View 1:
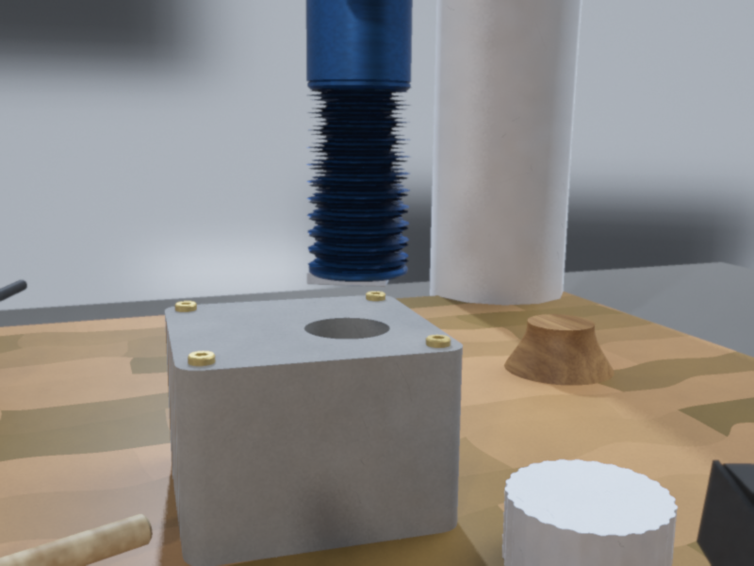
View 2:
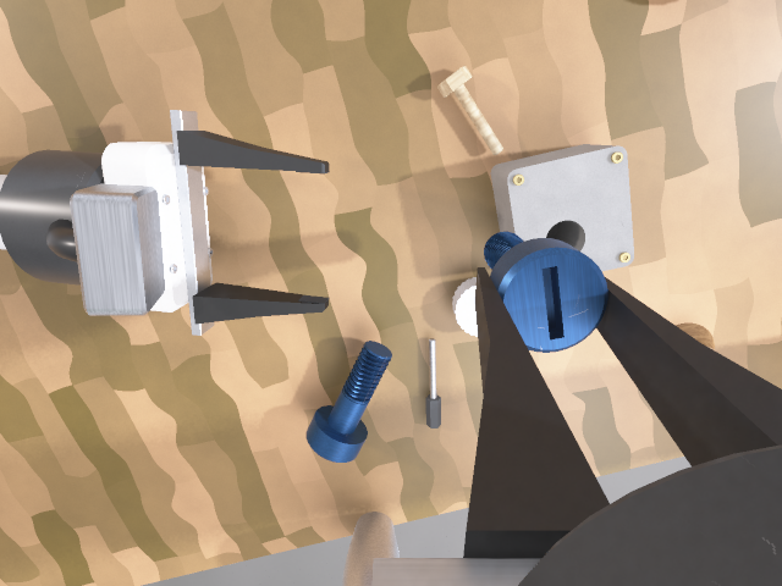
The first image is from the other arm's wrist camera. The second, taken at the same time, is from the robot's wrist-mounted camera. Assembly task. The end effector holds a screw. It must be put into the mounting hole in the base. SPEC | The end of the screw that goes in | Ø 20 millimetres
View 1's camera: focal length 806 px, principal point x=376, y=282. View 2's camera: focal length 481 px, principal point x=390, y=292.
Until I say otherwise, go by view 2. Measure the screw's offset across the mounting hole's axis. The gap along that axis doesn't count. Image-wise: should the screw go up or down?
Up
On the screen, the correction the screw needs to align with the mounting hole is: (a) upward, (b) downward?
(a) upward
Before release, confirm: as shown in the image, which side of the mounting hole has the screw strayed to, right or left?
Left
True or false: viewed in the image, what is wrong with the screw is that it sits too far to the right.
False
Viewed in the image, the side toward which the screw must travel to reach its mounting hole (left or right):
Right
